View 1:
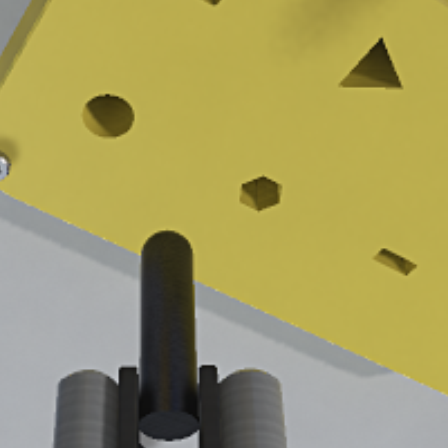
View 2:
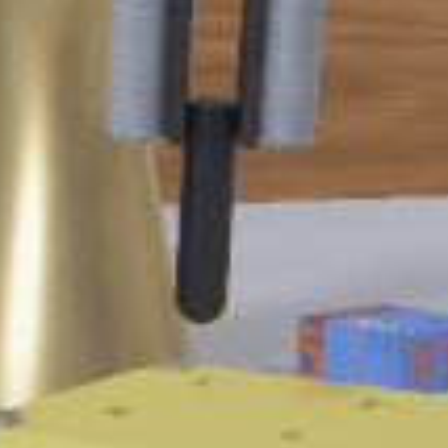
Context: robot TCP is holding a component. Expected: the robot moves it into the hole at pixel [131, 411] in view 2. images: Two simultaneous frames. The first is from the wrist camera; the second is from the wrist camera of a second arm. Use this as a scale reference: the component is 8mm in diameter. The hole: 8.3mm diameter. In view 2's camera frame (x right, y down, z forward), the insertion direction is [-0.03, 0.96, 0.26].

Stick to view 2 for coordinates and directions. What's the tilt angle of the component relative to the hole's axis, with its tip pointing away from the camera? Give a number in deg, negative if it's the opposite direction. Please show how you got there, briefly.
If it were straight, the component would be seen about 80° from end-on
It's seen about 75° from end-on
Its tail end leans 80 - 75 = 5° closer to the camera, so its tip points farther from the camera
So: +5
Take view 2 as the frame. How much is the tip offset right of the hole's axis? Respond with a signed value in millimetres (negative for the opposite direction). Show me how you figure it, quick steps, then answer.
Tip at (199, 323), hole at (131, 411)
Gap along the axis ≈ 16.0 mm
Pushed straight in, it lands at (196, 427)
Its miss has a component of 66.0 px right
Scale that way ≈ 6.52 px/mm
Offset = 66.0 / 6.52 = 10.1 mm
So: +10.1
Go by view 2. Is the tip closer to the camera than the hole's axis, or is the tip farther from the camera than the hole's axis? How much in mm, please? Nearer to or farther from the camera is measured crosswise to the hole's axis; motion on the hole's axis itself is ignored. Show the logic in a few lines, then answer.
View 2: tip at (199, 323), hole at (131, 411)
View 1: tip at (166, 237), hole at (108, 116)
Let g be the gap along the axis, d the offset away from view 2's camera, and s the offset to the right in view 2
s ≈ 10.1 mm
In view 2 it looks 13.5 mm out along the axis: 0.98 g + 0.21 d = 13.5
In view 1 it looks 17.3 mm out along the axis: 0.58 g - 0.81 d - 0.05 s = 17.3
Solving: g = 16.0 mm, d = -10.5 mm
So: closer, 10.5 mm
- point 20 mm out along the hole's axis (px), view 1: (100, 198)
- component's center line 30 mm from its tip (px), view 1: (168, 404)
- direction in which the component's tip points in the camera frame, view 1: [0.03, -0.79, 0.61]
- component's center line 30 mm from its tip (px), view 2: (210, 124)
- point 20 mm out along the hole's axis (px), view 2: (133, 285)
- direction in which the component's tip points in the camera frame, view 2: [-0.06, 0.93, 0.36]
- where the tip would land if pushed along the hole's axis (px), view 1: (167, 171)
